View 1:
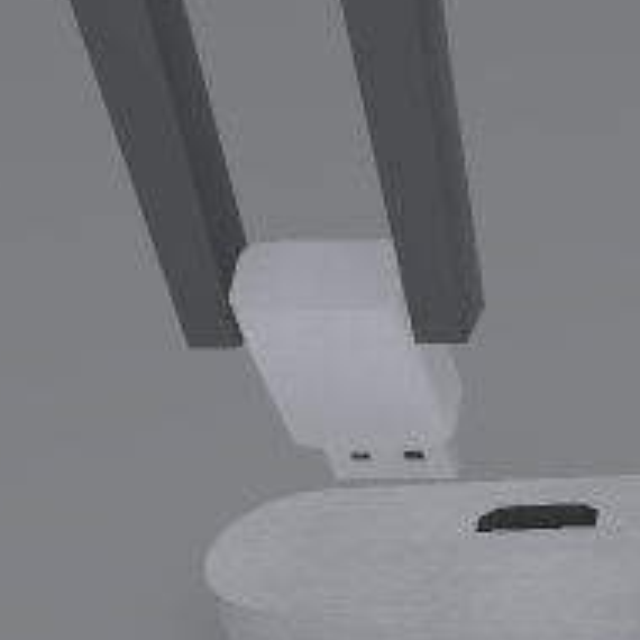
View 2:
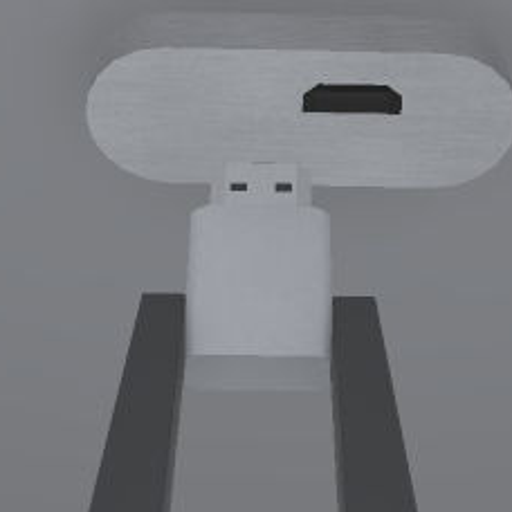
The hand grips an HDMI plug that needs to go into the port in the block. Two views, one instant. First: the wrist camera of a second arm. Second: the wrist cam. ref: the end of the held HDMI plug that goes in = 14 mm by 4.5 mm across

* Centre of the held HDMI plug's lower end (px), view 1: (400, 464)
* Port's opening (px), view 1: (538, 517)
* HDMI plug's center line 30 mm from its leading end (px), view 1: (322, 282)
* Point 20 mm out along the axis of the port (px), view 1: (502, 375)
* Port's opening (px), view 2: (352, 98)
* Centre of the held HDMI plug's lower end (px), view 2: (261, 171)
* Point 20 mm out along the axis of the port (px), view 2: (356, 182)
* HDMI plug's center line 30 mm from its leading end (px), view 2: (257, 365)
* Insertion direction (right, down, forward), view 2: [0.00, -0.58, 0.81]
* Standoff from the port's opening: 11.7 mm
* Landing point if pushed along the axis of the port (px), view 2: (264, 123)
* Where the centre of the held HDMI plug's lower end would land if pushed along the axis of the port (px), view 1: (424, 545)

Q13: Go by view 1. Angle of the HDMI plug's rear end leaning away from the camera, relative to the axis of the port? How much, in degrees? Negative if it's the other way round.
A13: -16

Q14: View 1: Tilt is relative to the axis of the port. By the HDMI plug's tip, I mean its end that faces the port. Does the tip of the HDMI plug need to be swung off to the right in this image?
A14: No.

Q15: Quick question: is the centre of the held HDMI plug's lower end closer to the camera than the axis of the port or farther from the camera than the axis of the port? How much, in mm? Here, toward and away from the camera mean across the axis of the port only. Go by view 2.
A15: Farther, 4.6 mm

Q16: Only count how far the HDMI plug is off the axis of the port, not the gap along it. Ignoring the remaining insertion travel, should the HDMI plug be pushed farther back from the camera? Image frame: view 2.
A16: No.
